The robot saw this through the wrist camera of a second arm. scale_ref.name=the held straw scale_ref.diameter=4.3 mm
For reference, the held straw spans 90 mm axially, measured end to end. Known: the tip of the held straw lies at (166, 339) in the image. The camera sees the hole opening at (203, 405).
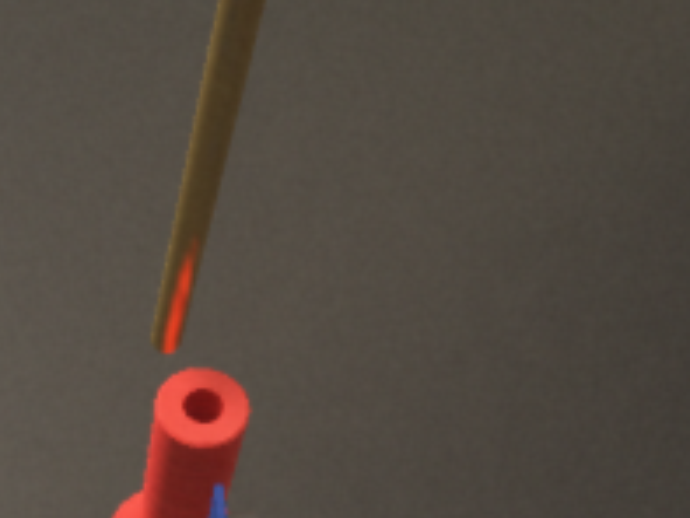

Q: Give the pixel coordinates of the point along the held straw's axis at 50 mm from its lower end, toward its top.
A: (227, 65)
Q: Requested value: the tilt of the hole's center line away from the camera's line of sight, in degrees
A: 34°
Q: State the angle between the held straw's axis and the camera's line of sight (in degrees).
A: 33°
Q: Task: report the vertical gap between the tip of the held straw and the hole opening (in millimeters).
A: 0.5 mm
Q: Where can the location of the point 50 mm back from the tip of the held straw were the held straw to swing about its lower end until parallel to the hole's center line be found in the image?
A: (210, 36)
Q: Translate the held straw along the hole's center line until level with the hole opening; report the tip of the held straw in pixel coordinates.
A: (165, 341)
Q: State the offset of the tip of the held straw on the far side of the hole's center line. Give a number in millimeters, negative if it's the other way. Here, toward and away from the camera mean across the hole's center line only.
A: +9.3
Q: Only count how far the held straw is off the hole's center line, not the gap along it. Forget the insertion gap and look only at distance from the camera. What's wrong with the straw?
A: Too far from the camera.
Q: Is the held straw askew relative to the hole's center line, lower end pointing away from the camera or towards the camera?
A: Away
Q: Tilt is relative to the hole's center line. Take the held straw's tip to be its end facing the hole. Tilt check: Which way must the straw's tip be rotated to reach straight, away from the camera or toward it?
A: The tip must be rotated 4° toward the camera.
